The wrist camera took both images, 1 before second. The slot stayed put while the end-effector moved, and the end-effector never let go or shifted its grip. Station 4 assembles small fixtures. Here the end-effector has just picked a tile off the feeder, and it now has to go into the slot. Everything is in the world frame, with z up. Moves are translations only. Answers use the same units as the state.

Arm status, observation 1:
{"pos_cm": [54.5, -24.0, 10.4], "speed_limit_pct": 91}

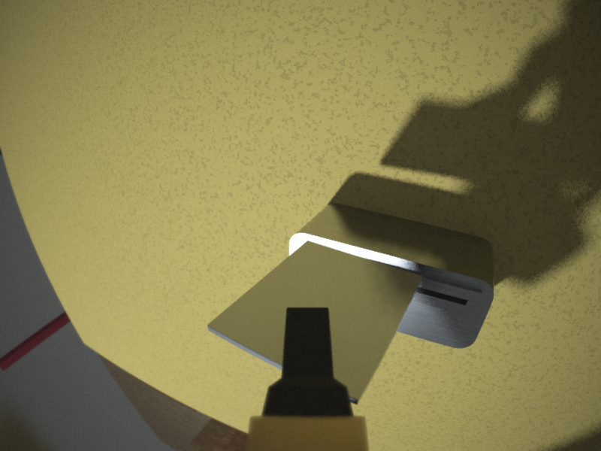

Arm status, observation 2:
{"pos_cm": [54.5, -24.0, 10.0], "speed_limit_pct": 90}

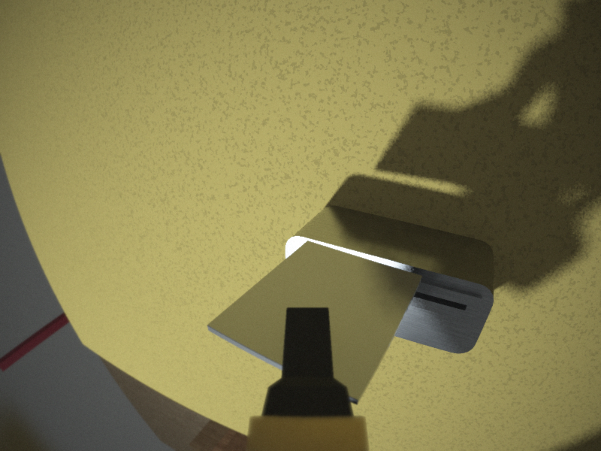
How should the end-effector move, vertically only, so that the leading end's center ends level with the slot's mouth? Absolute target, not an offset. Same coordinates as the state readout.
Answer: [54.5, -24.0, 9.4]
